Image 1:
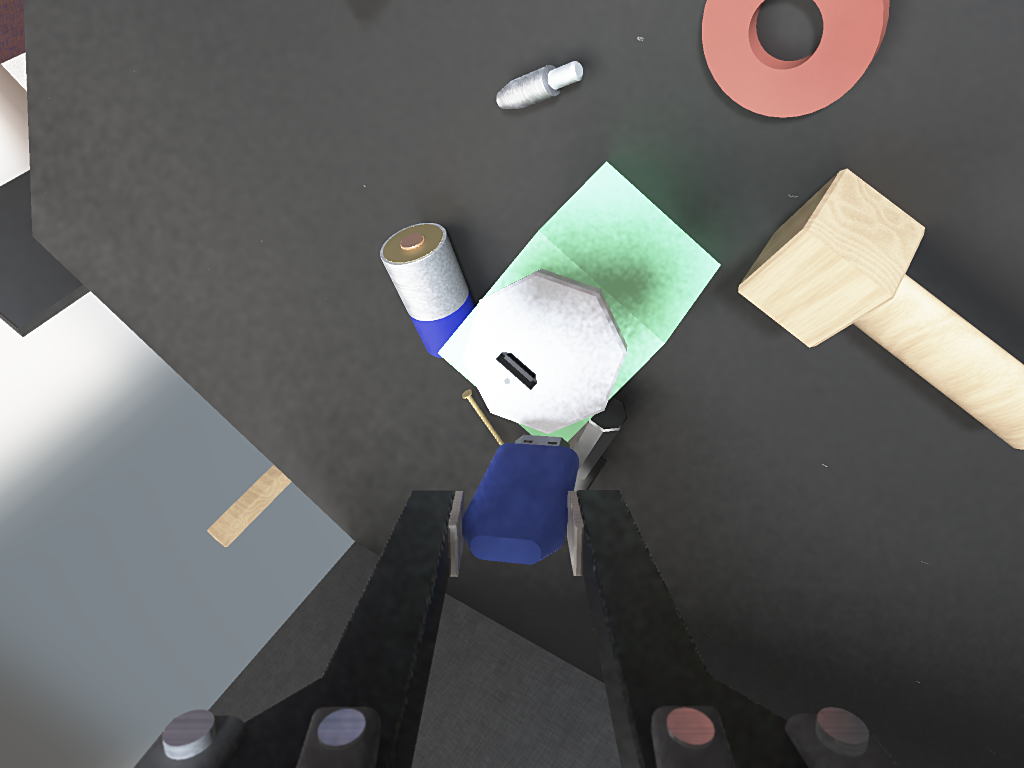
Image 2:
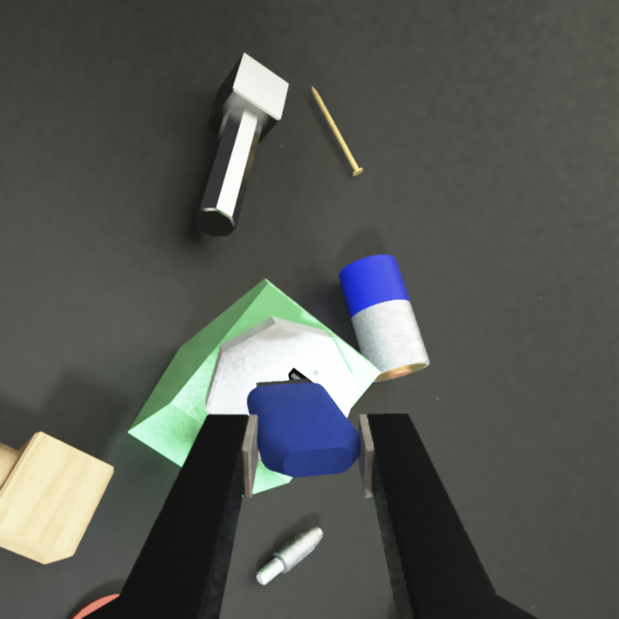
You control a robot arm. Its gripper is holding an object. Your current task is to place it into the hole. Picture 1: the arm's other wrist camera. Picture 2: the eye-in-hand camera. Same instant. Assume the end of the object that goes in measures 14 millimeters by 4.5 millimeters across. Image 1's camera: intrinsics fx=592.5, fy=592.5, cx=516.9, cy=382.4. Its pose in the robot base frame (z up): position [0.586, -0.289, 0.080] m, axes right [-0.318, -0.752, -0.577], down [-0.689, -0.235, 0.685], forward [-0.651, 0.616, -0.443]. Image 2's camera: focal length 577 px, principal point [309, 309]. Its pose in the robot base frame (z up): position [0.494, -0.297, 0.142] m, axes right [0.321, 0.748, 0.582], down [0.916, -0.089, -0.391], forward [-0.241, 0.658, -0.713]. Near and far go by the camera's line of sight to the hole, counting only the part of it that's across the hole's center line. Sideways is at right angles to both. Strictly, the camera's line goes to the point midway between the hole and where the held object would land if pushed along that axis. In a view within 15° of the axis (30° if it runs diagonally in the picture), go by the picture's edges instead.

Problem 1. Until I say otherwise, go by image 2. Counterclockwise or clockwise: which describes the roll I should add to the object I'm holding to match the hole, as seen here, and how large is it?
Clockwise, 40°.

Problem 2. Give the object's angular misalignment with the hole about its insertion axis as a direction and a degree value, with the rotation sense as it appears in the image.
anticlockwise 40 deg

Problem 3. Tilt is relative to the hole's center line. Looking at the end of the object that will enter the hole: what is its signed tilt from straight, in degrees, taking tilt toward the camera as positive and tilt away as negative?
-3°

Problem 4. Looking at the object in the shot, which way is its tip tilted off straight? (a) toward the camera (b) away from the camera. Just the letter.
b

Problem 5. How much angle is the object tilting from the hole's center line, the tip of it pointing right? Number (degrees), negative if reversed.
-1

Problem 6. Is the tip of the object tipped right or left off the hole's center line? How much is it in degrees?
left, 1 degree

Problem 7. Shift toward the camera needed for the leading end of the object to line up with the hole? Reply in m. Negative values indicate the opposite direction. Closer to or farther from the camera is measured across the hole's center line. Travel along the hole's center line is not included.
-0.0152

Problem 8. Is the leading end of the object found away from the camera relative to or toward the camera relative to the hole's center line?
toward

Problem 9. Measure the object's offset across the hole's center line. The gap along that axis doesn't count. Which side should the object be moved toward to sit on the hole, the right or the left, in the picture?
right

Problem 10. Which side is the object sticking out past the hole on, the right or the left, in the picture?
left
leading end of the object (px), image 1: [542, 443]
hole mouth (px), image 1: [518, 369]
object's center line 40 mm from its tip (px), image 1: [512, 528]
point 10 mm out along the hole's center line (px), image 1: [512, 377]
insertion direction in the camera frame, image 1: [0.18, -0.27, 0.94]
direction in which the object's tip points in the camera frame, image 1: [0.18, -0.32, 0.93]
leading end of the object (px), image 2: [281, 388]
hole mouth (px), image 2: [305, 385]
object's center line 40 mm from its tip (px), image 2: [310, 447]
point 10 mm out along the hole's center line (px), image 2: [311, 396]
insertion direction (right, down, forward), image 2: [-0.19, -0.21, 0.96]
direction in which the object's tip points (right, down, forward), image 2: [-0.19, -0.16, 0.97]
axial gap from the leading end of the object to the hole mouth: 0.0314 m
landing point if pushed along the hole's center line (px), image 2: [267, 354]
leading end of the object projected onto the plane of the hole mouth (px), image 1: [557, 406]
